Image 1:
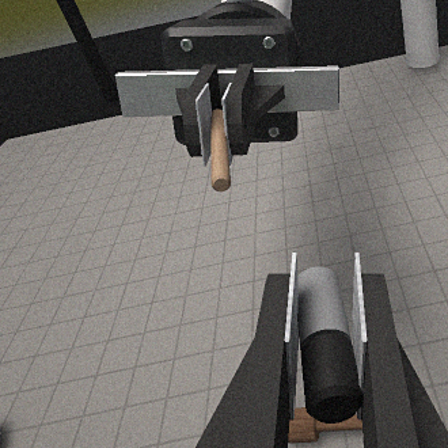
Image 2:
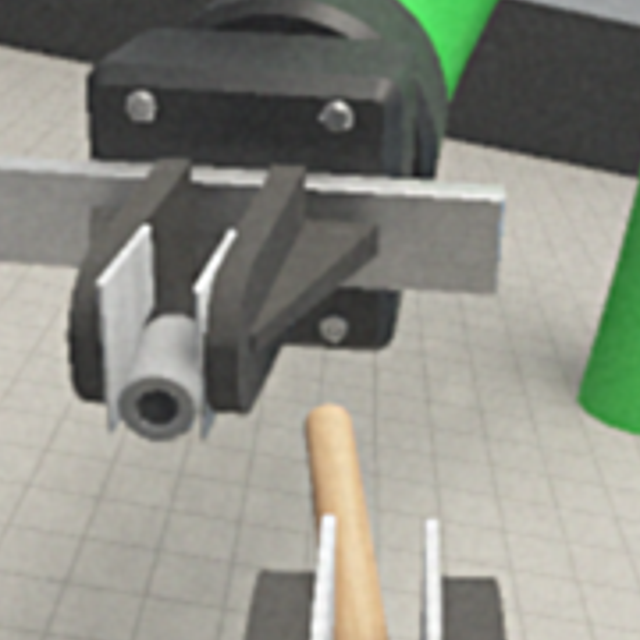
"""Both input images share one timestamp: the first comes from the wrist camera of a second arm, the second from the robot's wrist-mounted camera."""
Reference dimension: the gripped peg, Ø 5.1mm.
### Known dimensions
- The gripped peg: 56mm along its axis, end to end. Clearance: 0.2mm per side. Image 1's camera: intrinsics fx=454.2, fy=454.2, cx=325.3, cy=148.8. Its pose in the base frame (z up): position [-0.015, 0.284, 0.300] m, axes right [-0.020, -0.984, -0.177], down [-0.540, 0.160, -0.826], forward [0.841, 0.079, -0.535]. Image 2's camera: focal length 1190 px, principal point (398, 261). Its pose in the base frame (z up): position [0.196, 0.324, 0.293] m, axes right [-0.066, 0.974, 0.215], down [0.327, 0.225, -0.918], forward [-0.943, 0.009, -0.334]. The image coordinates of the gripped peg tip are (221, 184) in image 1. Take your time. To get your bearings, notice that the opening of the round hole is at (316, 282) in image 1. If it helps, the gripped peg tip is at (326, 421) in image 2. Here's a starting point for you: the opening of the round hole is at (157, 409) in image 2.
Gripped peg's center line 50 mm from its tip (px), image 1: (218, 120)
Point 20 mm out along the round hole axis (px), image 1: (308, 228)
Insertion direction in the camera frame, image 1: [0.13, 0.49, -0.86]
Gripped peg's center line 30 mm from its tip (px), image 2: (356, 624)
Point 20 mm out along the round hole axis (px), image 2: (132, 495)
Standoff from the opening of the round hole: 24.8 mm
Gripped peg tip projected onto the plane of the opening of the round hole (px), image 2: (329, 322)
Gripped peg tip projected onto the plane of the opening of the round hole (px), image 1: (213, 248)
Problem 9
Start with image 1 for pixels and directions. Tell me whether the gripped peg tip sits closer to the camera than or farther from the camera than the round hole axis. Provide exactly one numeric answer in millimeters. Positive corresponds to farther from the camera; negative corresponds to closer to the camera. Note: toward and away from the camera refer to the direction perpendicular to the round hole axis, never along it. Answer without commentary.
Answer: -12.0
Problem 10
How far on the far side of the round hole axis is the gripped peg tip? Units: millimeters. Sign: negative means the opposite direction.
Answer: -12.0
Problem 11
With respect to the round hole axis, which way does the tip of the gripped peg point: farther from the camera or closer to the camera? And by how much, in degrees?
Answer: Closer, 6 degrees
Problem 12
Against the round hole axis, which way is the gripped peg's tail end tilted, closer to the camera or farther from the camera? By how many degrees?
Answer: Farther, 6 degrees
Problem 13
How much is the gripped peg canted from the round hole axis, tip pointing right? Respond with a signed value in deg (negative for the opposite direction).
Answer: 5
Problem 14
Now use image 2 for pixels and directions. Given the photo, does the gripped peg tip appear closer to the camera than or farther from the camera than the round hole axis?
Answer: Closer
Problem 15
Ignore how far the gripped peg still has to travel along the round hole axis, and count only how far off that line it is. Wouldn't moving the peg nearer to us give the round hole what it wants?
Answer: No
